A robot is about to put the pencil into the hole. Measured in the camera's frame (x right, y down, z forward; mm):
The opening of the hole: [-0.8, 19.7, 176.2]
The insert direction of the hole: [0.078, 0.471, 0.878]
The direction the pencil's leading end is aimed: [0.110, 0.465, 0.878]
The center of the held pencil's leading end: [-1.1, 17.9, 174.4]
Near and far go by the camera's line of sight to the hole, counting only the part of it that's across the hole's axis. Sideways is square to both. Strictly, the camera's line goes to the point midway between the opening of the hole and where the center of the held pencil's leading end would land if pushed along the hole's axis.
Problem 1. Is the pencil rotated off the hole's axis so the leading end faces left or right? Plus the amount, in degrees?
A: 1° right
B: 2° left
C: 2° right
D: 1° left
C

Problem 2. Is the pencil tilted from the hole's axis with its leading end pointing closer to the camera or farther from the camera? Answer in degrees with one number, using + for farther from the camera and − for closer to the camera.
0

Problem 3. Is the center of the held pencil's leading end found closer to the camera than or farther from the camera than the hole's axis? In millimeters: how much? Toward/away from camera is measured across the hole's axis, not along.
Farther, 1 mm
